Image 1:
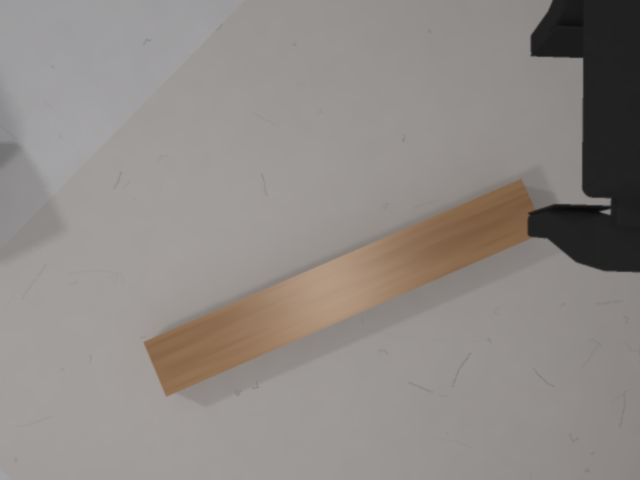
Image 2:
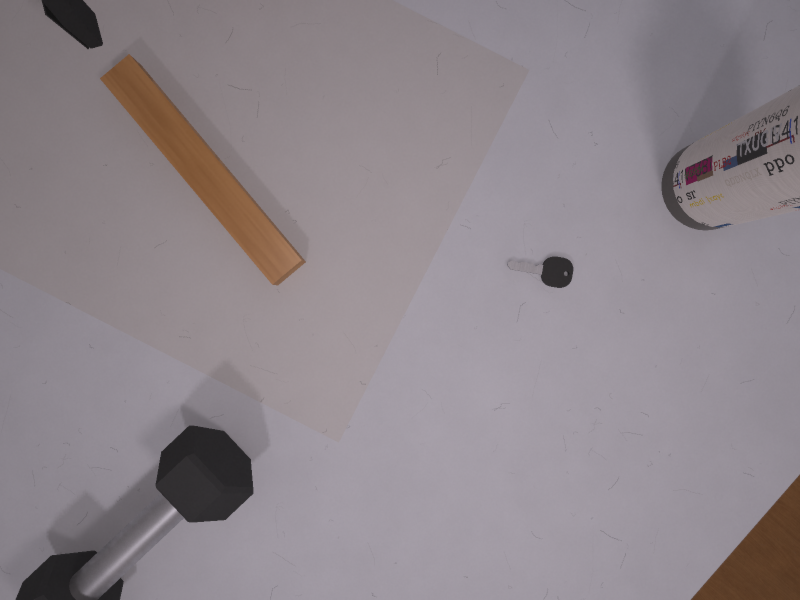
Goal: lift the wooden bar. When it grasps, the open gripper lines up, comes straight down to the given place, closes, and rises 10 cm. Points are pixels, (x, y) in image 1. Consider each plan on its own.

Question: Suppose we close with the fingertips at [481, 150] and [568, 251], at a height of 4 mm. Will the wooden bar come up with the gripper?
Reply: Yes.

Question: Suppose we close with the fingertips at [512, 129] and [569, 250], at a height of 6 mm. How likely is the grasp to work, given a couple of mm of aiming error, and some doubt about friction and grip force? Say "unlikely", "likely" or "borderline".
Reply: borderline

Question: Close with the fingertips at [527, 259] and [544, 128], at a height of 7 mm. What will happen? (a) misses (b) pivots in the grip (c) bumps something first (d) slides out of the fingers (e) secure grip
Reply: d

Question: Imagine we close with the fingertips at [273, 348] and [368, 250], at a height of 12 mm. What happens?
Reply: A finger hits the wooden bar on the way in.

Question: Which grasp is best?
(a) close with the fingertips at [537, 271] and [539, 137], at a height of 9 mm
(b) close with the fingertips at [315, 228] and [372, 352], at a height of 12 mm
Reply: (b)

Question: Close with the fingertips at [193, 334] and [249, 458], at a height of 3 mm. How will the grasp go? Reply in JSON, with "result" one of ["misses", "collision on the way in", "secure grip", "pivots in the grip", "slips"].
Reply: {"result": "collision on the way in"}

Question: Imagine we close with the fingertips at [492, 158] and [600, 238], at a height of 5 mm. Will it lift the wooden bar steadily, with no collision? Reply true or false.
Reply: false

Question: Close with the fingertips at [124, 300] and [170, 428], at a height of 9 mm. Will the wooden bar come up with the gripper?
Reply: Yes.

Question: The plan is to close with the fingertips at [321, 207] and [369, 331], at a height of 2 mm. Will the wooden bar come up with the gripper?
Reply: Yes.

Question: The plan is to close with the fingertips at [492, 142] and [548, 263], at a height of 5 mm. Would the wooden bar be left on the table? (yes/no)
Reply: no

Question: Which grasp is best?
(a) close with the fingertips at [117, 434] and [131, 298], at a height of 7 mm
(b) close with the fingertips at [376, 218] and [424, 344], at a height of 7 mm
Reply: (b)
